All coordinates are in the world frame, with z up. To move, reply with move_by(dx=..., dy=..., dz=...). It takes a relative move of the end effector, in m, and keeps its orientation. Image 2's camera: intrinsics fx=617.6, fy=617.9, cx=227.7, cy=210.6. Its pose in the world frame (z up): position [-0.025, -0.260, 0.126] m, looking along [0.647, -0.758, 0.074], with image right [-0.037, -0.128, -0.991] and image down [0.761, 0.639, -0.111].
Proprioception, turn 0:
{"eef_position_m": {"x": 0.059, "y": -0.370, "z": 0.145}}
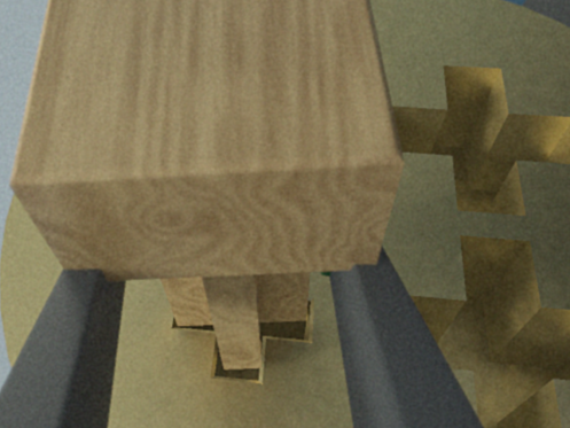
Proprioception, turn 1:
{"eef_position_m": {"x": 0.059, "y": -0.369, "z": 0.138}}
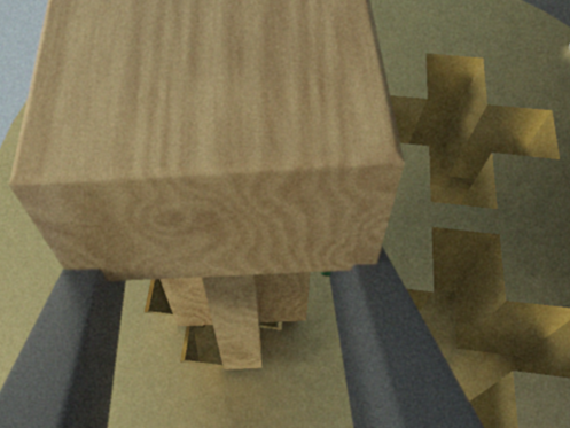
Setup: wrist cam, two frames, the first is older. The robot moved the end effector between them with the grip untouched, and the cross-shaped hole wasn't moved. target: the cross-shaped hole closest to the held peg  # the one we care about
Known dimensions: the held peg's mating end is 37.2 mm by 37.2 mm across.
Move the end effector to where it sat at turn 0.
move_by(dx=0.000, dy=-0.001, dz=0.007)
